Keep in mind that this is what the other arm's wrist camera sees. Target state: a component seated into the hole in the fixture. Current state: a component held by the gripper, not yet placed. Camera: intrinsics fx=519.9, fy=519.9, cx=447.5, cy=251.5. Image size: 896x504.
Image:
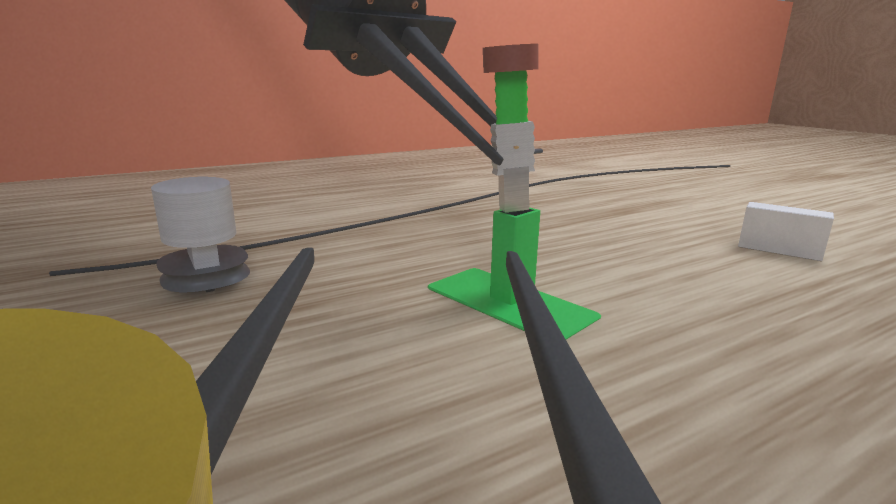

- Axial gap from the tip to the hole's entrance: 1 mm
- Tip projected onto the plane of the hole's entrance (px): (514, 211)
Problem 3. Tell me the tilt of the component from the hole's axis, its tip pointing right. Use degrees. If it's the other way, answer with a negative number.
+4
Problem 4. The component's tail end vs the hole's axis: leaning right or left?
Left
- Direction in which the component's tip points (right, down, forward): [0.06, 0.94, 0.33]
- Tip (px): (514, 209)
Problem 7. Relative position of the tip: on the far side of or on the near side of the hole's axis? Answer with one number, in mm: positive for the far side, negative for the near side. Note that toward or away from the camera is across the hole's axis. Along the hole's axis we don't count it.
-2
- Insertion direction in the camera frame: [-0.01, 0.94, 0.34]
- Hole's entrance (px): (517, 210)
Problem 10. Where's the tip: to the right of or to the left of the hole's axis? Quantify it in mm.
2 mm left
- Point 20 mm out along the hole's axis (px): (519, 174)
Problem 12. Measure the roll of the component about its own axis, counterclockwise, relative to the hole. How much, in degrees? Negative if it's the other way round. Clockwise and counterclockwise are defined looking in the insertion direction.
-30
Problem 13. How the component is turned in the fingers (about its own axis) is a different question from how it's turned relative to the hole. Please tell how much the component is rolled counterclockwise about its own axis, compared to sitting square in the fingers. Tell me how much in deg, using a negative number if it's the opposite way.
-30
